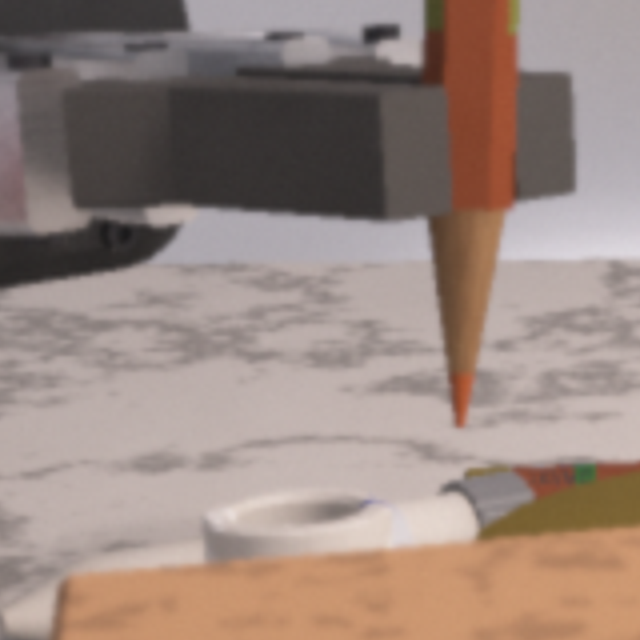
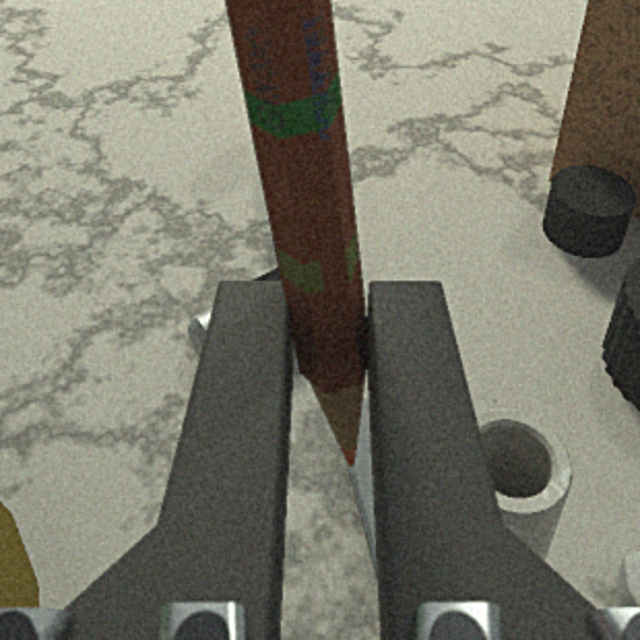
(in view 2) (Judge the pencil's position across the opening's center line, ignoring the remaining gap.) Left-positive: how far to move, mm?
-23.7 mm
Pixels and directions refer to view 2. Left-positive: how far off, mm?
23.7 mm
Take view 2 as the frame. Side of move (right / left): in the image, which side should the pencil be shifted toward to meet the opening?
Right
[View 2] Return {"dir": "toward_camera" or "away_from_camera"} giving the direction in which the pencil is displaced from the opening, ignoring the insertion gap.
{"dir": "toward_camera"}
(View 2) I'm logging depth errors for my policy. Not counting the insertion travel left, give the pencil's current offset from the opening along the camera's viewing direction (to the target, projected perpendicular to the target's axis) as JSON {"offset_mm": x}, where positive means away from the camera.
{"offset_mm": -8.8}
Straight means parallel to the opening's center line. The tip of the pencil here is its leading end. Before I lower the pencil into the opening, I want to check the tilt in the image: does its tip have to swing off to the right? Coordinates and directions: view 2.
No
